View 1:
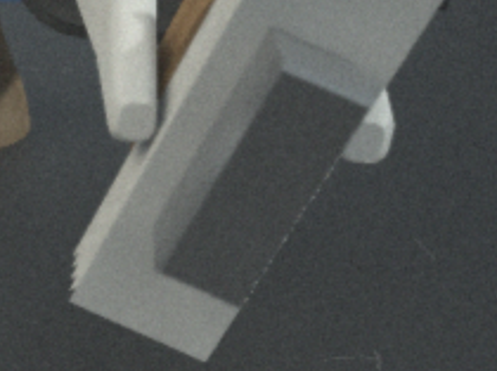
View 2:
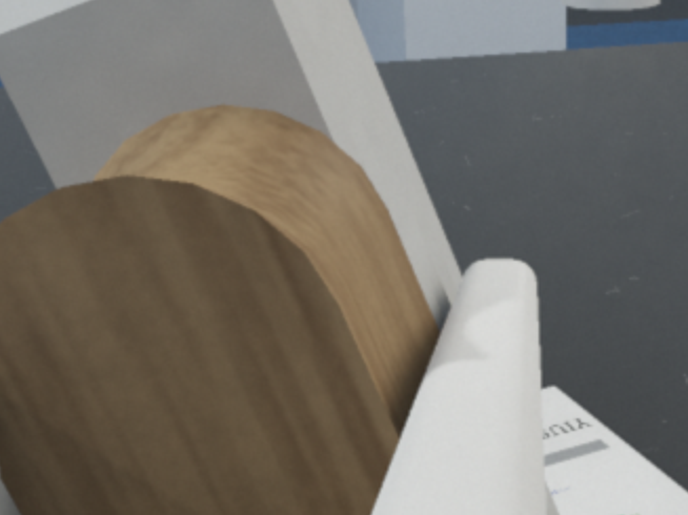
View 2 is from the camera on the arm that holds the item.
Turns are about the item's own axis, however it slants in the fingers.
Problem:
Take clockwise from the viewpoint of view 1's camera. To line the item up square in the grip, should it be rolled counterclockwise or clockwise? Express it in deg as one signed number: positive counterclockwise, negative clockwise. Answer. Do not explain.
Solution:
20

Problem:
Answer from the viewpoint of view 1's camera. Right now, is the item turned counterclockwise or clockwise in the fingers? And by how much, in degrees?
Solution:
Clockwise, 20 degrees

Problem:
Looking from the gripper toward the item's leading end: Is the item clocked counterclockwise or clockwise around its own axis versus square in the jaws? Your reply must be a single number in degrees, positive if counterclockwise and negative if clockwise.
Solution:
20
